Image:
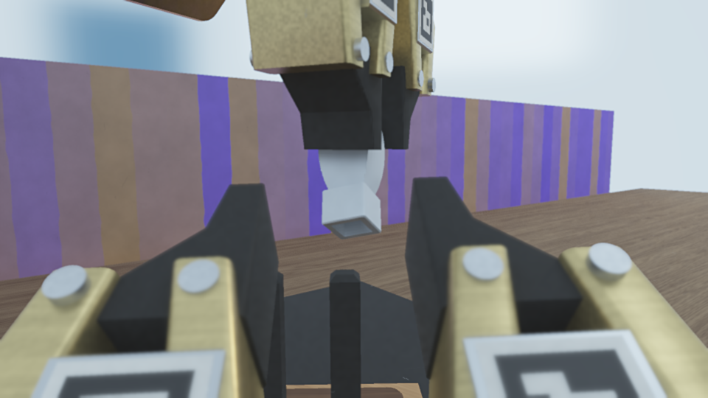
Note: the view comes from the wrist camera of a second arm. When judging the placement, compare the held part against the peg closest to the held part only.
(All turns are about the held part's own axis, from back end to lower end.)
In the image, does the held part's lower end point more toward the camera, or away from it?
toward

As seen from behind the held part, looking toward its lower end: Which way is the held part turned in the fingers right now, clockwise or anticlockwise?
anticlockwise

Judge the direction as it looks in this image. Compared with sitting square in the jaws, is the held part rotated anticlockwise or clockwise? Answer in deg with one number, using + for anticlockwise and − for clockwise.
-4
